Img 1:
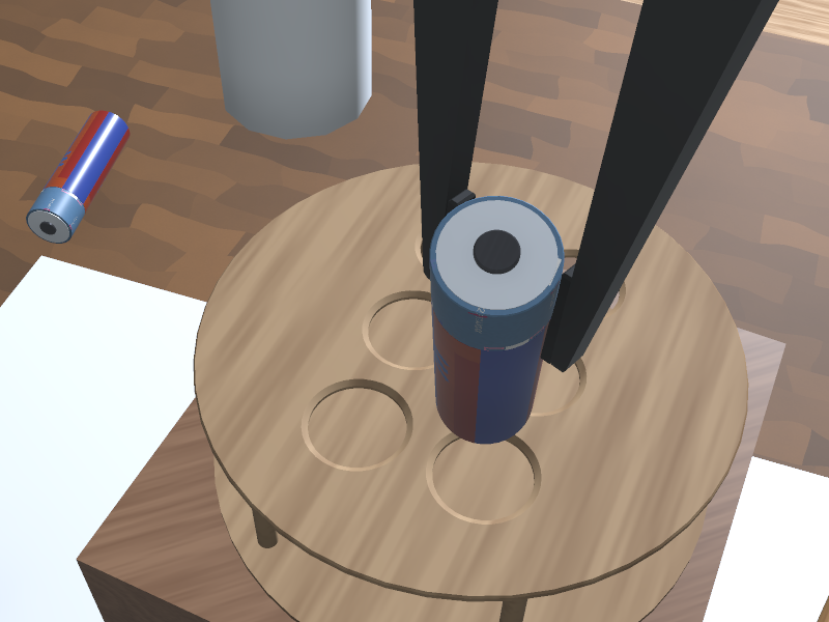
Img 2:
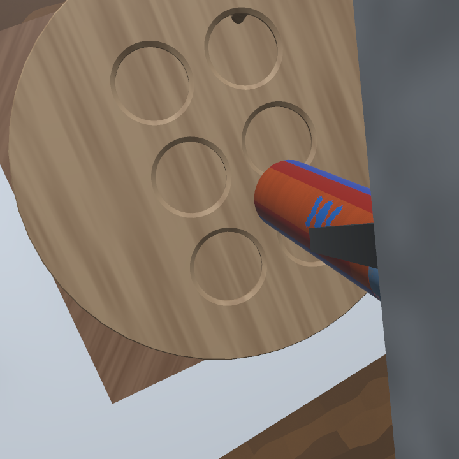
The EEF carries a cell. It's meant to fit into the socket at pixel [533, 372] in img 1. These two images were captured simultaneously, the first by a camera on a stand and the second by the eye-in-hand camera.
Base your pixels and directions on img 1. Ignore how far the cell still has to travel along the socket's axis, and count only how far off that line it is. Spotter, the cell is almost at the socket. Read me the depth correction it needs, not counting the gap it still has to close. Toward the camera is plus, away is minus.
-13.1 mm
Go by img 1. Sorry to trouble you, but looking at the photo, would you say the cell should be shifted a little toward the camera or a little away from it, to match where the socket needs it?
away
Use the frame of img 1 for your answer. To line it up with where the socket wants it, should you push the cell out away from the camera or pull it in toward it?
Push out
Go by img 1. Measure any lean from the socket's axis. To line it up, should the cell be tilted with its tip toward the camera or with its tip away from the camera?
Tilt it 18.1° with its tip toward the camera.
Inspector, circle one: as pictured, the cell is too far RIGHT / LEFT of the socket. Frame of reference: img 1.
Left
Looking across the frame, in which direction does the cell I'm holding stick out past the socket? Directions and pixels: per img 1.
To the left.
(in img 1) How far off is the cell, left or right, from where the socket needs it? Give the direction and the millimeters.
9.8 mm left
